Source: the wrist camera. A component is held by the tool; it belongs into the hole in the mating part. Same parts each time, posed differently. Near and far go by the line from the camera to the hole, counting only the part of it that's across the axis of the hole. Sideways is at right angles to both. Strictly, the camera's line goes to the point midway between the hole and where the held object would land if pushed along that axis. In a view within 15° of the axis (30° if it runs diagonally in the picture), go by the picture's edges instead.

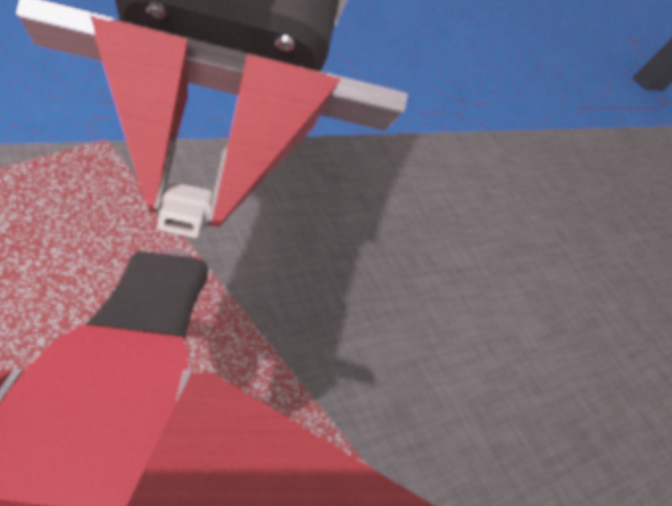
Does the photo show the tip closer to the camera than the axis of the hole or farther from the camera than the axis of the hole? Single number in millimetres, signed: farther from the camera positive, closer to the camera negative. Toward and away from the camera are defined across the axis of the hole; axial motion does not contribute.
-3.3
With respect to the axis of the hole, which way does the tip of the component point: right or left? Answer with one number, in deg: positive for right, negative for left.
+2
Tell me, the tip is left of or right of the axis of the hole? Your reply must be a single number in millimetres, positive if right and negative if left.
+2.0
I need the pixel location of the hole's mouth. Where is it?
(179, 225)
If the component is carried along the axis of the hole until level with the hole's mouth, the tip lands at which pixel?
(190, 217)

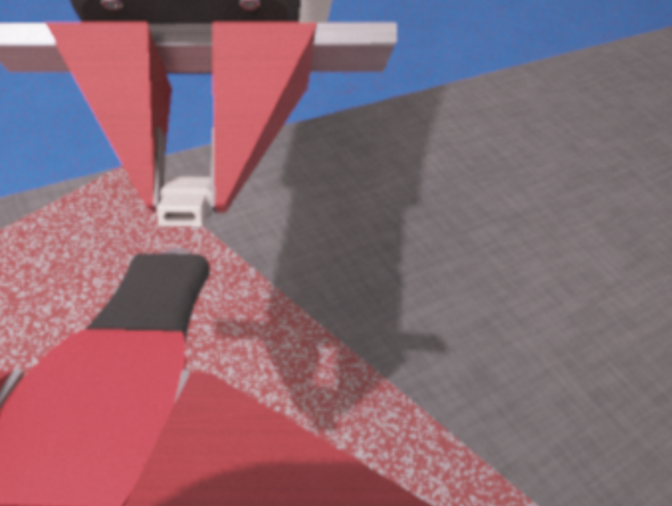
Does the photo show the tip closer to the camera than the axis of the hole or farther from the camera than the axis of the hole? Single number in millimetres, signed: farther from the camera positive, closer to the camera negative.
+0.7
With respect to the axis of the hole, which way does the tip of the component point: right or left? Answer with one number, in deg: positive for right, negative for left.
+1
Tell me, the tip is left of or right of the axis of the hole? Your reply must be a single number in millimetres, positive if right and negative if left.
+3.2
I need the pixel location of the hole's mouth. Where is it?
(179, 216)
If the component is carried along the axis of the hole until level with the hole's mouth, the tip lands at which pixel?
(190, 224)

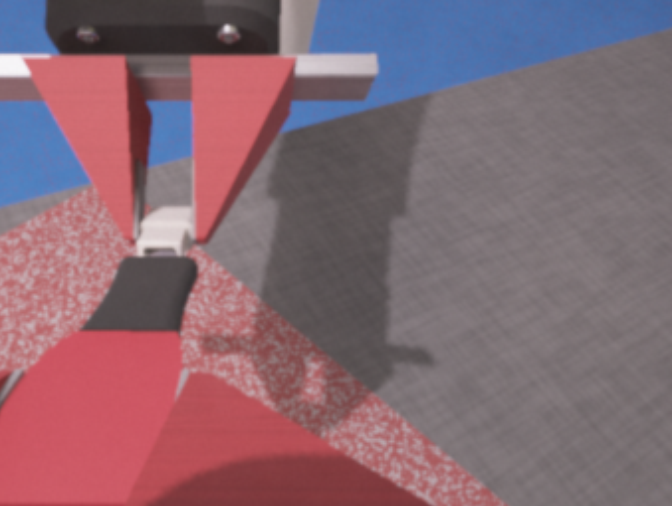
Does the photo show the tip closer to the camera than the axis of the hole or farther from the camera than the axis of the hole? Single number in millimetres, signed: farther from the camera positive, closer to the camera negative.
-5.7
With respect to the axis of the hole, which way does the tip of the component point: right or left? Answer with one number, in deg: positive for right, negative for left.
0
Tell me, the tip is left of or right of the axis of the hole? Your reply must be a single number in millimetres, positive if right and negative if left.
+1.5
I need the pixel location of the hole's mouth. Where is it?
(159, 252)
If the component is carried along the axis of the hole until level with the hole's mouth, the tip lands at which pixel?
(173, 234)

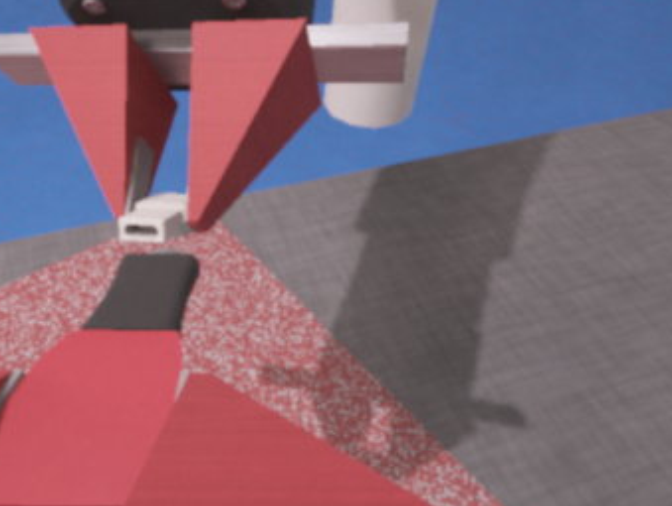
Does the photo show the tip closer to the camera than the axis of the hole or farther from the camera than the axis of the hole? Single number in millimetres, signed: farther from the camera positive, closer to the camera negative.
-3.5
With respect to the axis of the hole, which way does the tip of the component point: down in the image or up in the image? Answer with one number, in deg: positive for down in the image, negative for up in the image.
-11
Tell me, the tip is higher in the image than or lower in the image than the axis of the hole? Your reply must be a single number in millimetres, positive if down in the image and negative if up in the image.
+6.6
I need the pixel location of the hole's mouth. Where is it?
(141, 231)
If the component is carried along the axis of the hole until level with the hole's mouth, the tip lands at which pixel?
(168, 248)

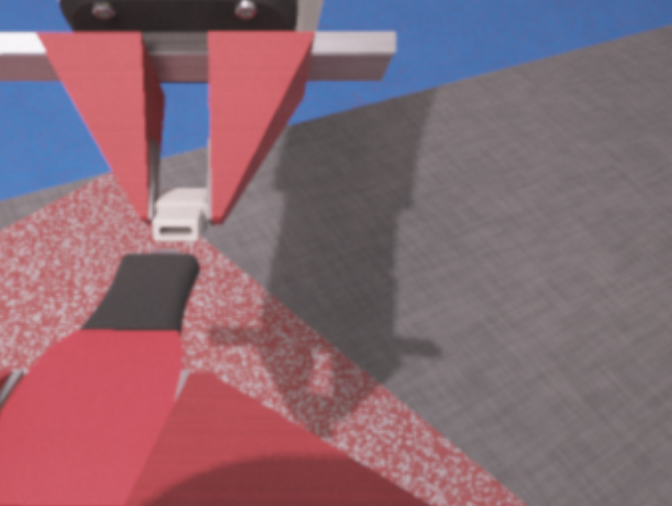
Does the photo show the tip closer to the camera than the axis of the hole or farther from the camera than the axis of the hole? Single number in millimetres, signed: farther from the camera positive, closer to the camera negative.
0.0
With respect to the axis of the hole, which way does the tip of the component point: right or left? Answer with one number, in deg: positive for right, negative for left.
0
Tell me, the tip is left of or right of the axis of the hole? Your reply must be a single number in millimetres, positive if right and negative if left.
0.0
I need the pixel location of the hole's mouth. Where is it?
(175, 231)
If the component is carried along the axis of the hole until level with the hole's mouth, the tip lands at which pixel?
(175, 231)

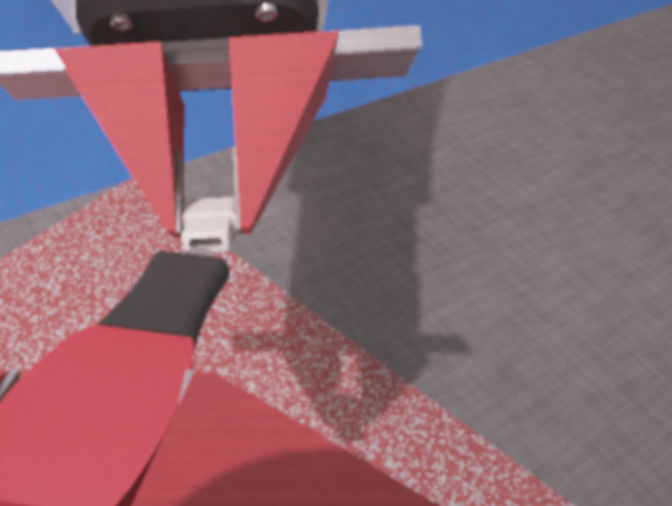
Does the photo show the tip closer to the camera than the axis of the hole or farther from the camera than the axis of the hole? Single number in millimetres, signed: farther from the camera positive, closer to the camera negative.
-1.6
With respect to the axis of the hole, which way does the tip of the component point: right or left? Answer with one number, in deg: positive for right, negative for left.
+7
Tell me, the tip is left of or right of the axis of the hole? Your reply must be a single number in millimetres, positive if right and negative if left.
-0.4
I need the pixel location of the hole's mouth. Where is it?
(205, 243)
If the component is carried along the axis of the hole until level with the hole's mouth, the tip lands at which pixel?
(205, 236)

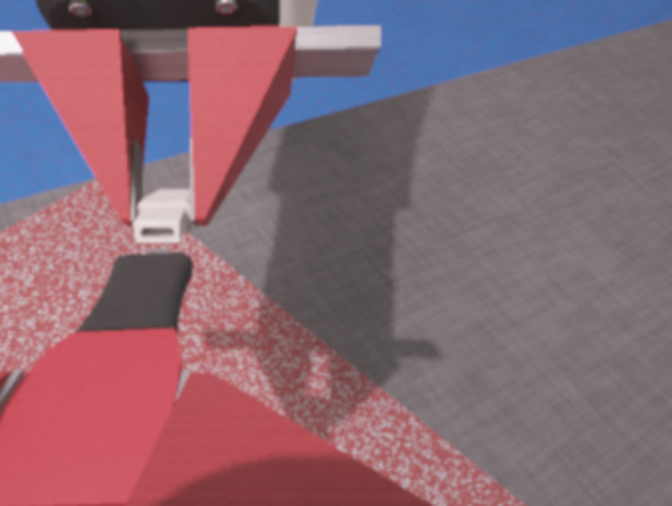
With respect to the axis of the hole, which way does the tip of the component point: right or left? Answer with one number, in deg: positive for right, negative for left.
-1
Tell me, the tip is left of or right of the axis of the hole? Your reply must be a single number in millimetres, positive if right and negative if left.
+2.4
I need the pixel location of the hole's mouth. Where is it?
(157, 232)
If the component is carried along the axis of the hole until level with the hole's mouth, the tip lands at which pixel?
(166, 236)

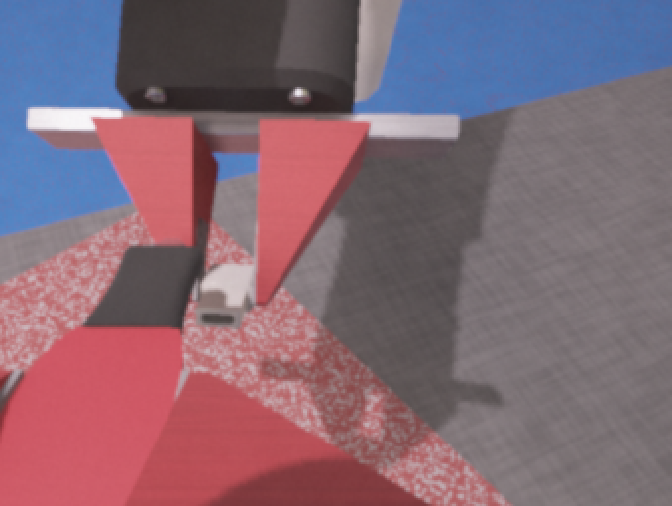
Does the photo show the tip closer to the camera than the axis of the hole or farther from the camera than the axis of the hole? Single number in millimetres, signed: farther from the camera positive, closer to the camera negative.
-14.0
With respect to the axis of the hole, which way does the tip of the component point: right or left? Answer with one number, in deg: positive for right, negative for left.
-6
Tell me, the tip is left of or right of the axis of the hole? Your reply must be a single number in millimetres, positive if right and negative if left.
-17.8
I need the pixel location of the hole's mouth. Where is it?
(217, 319)
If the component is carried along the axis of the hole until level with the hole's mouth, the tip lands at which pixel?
(175, 235)
